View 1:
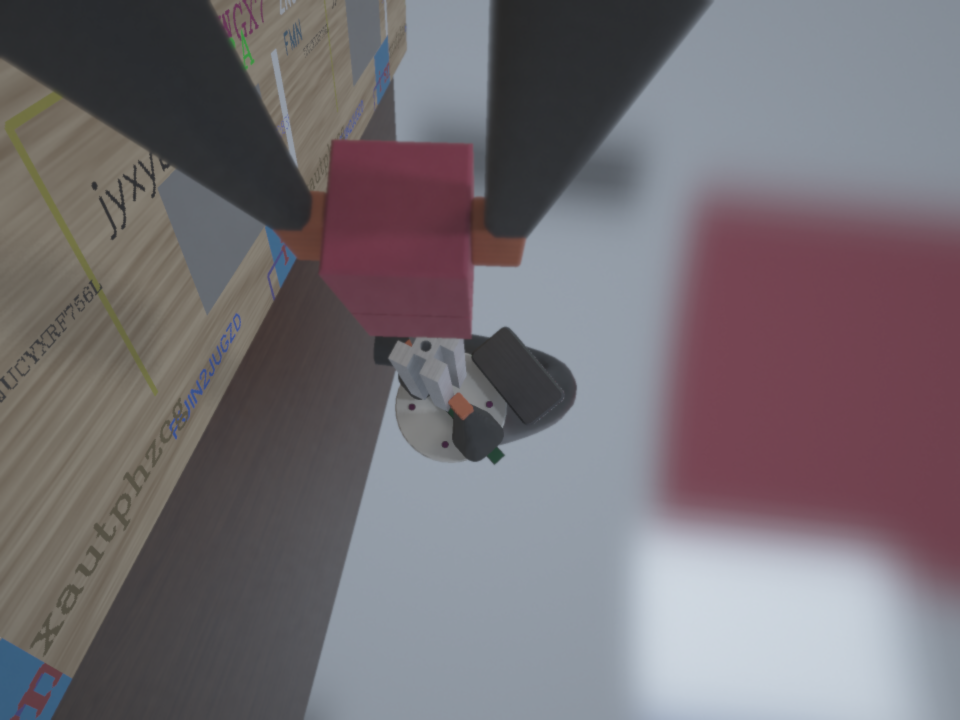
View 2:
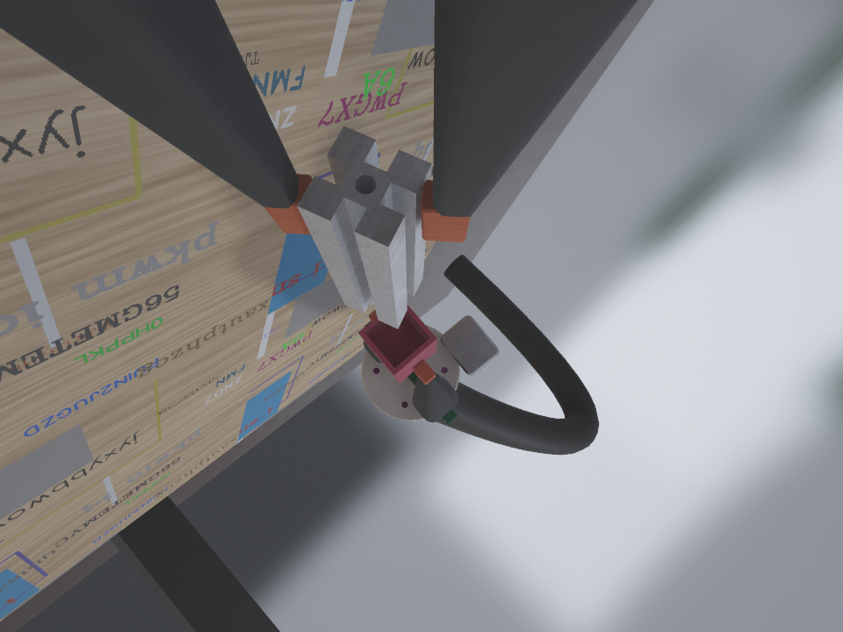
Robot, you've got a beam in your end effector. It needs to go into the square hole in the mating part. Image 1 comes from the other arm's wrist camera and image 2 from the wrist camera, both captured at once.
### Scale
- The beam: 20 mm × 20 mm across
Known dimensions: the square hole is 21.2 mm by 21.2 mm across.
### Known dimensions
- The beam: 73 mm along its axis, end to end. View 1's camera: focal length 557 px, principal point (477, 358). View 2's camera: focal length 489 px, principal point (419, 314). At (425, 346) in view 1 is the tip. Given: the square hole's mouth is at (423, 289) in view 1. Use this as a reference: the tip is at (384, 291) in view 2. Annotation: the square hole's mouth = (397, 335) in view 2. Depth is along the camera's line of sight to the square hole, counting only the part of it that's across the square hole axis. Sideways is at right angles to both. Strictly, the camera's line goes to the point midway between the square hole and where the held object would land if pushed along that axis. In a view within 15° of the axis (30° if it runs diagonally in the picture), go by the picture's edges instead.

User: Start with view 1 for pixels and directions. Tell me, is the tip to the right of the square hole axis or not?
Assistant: No
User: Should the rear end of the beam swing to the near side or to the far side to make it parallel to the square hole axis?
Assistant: Far side
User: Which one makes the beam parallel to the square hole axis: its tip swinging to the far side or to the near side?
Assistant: Near side
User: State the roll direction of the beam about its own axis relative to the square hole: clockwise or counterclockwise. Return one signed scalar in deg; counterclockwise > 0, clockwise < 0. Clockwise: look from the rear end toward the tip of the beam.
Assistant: 24
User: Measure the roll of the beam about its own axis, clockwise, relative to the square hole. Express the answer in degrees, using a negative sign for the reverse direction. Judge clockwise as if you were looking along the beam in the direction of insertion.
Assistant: -24
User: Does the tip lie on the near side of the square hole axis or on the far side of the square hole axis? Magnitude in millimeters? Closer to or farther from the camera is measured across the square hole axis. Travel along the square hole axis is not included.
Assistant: 0.4 mm to the near side
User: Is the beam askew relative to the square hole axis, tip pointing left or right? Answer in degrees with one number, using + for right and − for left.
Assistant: 1
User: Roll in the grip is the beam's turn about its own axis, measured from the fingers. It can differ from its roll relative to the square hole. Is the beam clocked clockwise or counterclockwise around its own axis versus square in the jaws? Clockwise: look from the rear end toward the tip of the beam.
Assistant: Clockwise
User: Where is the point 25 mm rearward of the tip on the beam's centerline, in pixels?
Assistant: (431, 362)
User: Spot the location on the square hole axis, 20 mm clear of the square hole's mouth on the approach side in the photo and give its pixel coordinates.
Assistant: (430, 310)
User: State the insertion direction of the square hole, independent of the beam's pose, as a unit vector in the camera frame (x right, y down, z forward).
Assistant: [0.00, -0.19, -0.98]
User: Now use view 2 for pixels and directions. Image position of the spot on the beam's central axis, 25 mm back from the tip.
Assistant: (379, 266)
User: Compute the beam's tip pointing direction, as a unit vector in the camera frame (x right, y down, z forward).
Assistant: [-0.02, 0.25, 0.97]
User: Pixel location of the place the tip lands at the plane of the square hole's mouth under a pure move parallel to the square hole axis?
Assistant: (394, 324)
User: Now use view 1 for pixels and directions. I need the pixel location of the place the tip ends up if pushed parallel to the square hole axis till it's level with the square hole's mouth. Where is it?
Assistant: (404, 297)
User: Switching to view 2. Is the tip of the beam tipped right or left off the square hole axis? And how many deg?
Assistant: 2° left
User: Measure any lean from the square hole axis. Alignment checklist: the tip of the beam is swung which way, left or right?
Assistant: left
